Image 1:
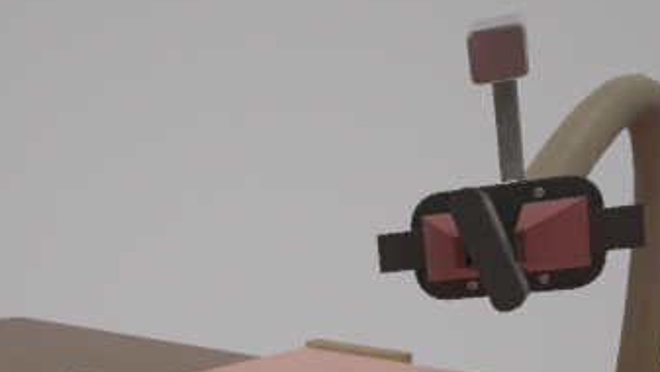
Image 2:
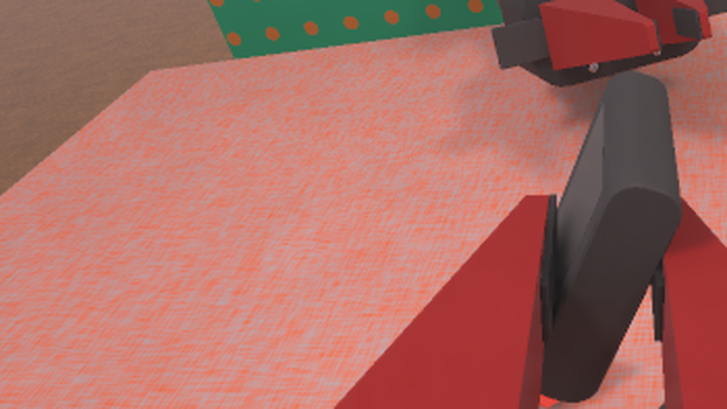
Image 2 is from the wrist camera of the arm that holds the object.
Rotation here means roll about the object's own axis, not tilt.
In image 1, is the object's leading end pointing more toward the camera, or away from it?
toward

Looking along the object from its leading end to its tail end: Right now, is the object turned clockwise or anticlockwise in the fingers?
anticlockwise

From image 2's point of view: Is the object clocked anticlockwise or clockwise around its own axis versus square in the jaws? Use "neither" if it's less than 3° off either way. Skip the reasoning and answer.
clockwise
